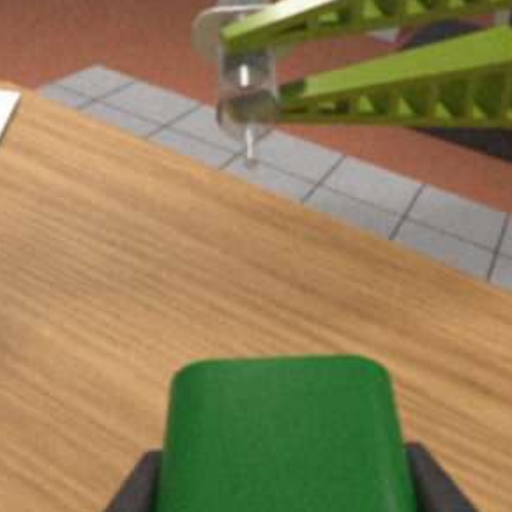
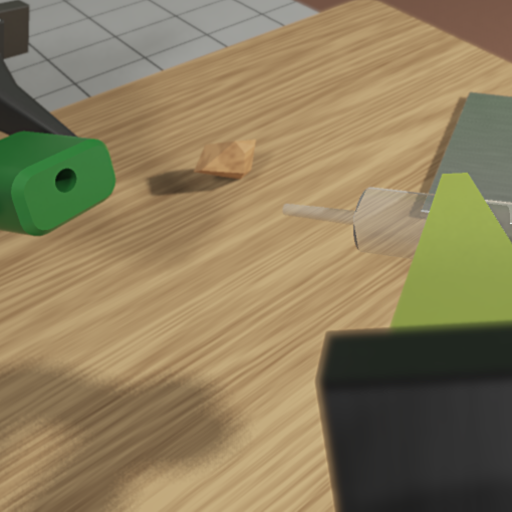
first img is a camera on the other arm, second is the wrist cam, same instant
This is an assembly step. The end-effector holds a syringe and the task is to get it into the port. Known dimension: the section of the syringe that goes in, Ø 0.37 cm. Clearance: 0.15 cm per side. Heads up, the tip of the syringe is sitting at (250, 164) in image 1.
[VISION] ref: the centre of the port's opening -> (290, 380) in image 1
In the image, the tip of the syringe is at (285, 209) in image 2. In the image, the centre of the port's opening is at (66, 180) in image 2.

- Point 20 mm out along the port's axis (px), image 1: (285, 287)
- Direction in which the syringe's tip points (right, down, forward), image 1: [0.02, 0.59, -0.80]
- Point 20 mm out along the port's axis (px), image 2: (124, 188)
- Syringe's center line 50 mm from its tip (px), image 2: (472, 232)
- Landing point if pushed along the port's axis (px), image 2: (87, 183)
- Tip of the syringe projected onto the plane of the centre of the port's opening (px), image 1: (250, 398)
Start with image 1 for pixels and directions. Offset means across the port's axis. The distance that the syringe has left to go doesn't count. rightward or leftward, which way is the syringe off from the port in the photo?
leftward
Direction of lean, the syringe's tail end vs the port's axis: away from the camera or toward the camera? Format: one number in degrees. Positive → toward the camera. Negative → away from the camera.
0
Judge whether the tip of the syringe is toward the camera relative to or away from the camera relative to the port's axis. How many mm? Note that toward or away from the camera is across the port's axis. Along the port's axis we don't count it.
Away, 4 mm
